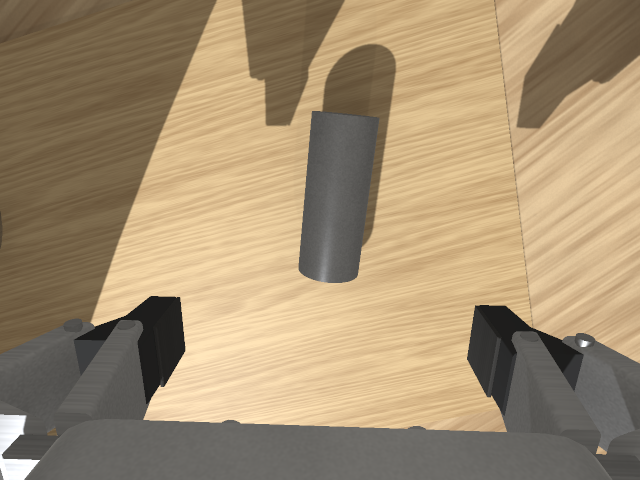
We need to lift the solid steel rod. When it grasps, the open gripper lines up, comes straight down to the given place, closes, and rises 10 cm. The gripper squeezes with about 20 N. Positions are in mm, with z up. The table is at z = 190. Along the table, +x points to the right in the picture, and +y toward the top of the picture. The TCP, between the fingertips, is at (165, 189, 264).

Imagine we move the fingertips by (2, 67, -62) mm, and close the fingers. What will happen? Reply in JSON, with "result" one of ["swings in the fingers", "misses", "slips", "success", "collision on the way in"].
{"result": "success"}

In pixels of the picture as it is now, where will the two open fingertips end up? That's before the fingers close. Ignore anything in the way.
(221, 115) and (447, 119)
